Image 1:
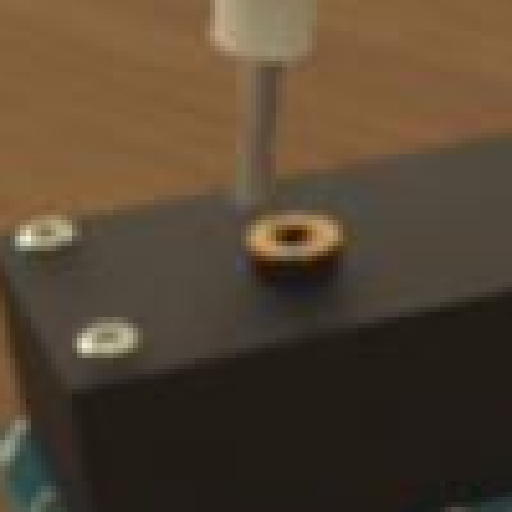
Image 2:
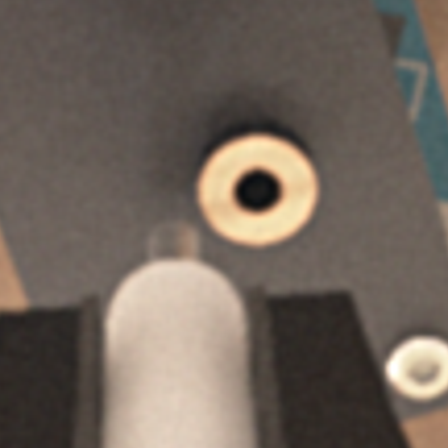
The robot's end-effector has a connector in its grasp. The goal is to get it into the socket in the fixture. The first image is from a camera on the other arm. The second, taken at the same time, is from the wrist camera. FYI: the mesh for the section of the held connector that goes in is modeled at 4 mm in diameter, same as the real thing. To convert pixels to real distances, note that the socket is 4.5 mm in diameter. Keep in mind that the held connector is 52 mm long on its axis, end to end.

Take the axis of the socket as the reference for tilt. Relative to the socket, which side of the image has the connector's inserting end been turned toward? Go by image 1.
Left
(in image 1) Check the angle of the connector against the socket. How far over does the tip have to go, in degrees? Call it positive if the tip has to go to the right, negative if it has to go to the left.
+9°
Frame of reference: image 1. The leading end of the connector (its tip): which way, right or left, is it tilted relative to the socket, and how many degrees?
Left, 9°
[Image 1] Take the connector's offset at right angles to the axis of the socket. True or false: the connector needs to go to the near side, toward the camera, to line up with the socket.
True
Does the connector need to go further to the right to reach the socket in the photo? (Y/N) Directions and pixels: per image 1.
Y
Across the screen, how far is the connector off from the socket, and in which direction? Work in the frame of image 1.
4 mm to the left
